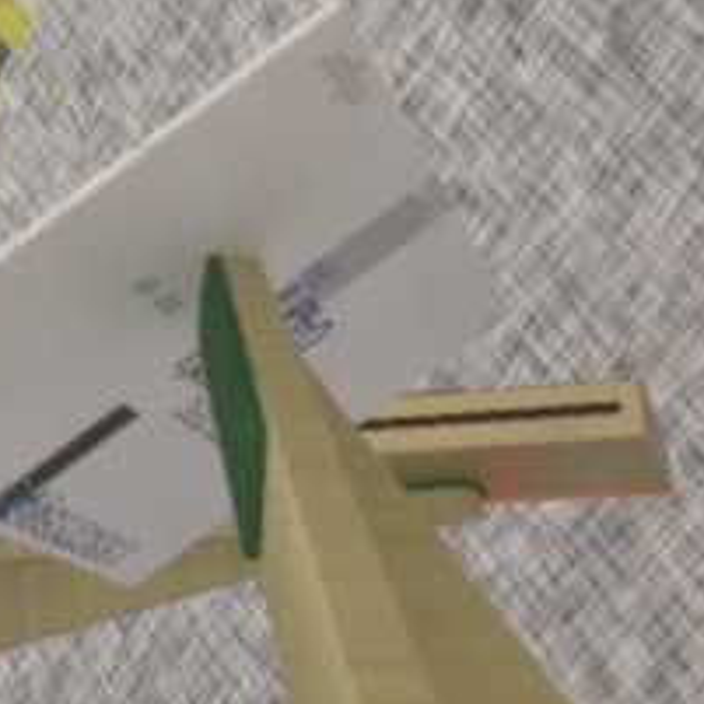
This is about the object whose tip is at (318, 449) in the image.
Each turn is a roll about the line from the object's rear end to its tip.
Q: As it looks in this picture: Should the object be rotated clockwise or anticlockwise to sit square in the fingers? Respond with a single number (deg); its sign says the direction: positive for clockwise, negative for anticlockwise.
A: +32.0
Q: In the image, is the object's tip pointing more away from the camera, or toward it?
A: Away
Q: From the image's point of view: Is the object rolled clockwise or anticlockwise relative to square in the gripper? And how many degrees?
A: 32.0° anticlockwise
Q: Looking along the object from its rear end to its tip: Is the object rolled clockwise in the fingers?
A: No
